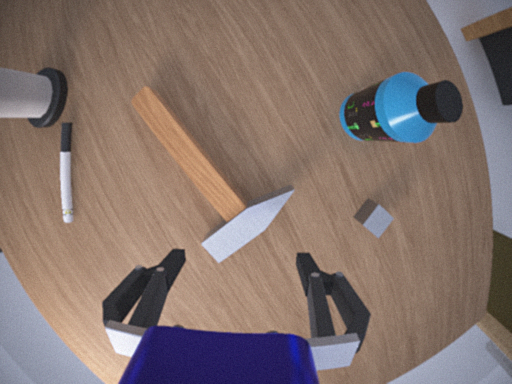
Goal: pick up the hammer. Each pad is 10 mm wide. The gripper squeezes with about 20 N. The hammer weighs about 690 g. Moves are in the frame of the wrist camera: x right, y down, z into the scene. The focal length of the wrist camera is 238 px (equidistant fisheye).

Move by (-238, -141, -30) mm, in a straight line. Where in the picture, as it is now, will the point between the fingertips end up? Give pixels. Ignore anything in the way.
(11, 99)

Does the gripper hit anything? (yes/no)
no

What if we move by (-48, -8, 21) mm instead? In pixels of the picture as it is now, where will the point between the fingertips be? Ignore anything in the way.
(183, 240)

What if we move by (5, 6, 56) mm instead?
(249, 248)

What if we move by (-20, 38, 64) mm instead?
(224, 276)

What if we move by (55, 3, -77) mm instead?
(356, 307)

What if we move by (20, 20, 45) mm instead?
(265, 265)

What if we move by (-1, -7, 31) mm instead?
(241, 239)

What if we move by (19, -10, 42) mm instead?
(264, 234)
